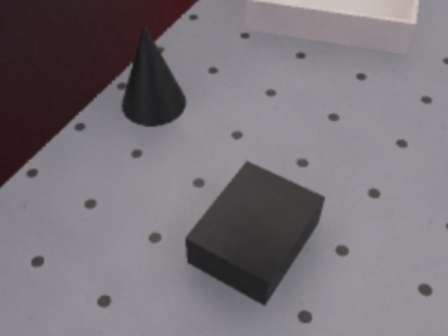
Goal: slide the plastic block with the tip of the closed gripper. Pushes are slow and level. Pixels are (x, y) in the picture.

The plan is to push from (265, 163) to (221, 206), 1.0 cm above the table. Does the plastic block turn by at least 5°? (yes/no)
yes
